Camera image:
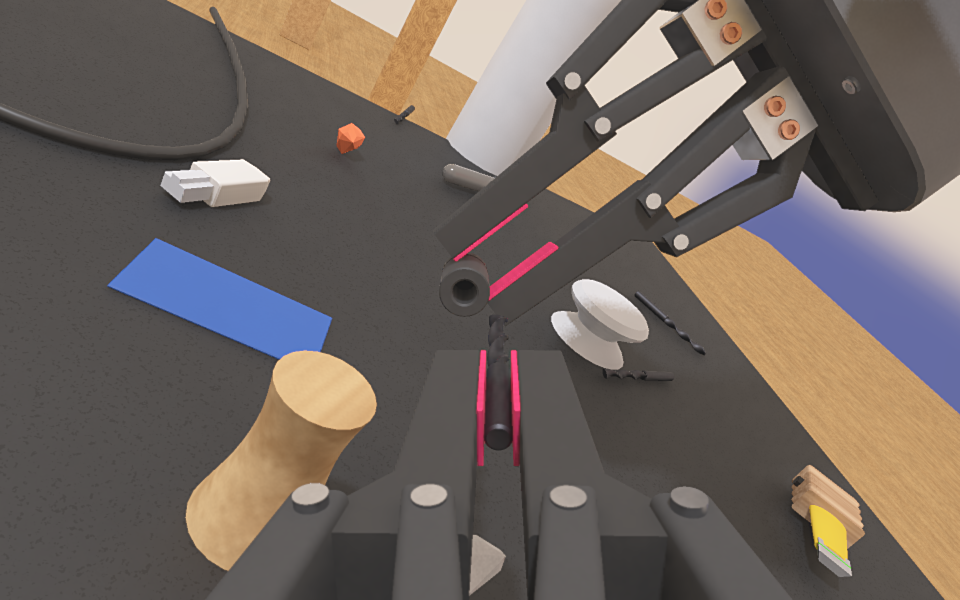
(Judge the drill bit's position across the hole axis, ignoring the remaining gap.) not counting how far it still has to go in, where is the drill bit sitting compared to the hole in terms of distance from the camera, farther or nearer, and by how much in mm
farther, 5.7 mm
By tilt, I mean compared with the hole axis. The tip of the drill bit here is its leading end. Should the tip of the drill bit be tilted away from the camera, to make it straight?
Yes
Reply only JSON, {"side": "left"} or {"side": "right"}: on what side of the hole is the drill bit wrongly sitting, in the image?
{"side": "right"}
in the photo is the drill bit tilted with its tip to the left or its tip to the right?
right
